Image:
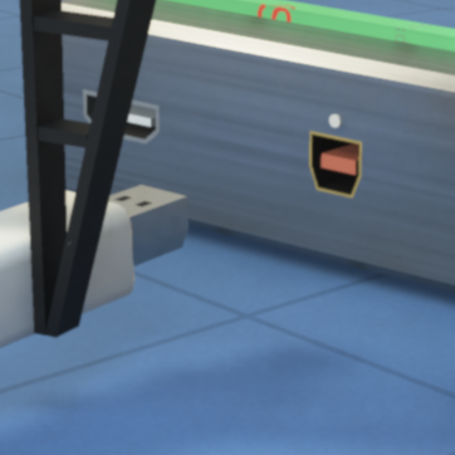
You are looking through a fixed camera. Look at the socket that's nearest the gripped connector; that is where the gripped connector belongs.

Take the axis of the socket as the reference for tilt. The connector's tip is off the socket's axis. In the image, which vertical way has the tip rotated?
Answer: Up
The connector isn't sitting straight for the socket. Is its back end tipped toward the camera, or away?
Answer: Away
